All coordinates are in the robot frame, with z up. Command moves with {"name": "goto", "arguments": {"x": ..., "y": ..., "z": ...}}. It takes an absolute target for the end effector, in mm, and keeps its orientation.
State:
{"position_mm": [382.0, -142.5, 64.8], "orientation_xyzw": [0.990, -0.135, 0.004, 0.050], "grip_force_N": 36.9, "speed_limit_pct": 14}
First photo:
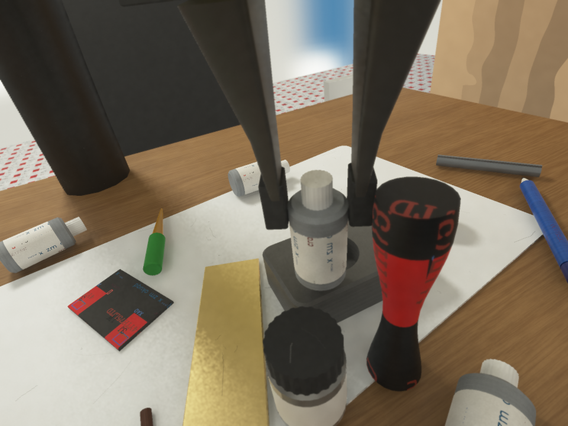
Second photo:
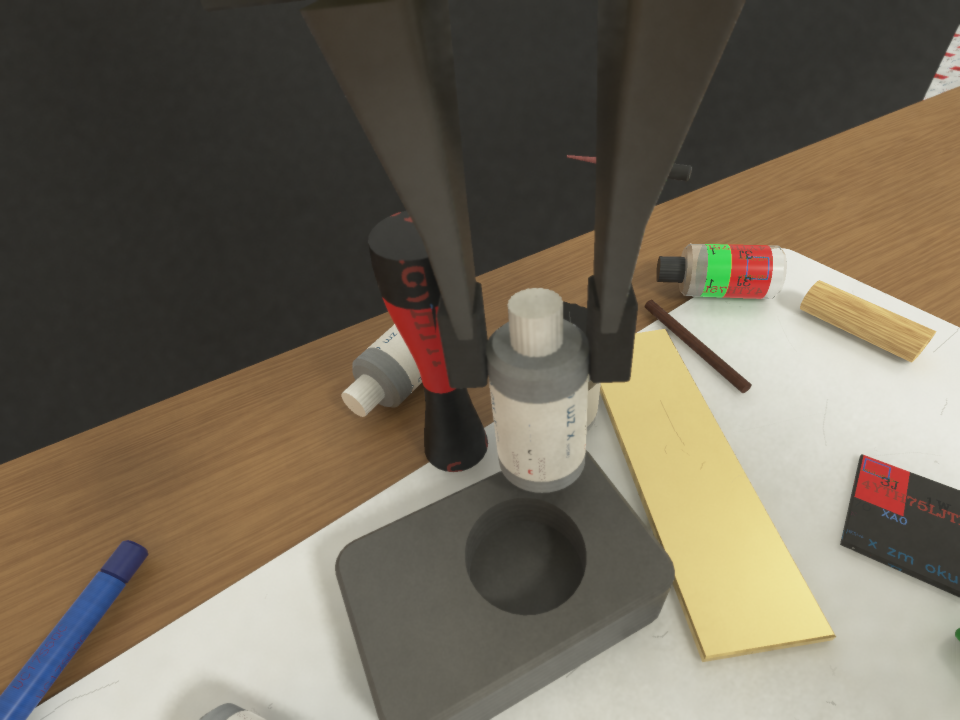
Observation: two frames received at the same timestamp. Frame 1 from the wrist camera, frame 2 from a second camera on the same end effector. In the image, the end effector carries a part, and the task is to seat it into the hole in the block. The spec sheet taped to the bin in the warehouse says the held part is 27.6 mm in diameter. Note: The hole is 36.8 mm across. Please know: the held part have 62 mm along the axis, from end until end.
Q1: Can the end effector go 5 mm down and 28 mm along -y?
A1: {"name": "goto", "arguments": {"x": 382.0, "y": -170.5, "z": 59.8}}
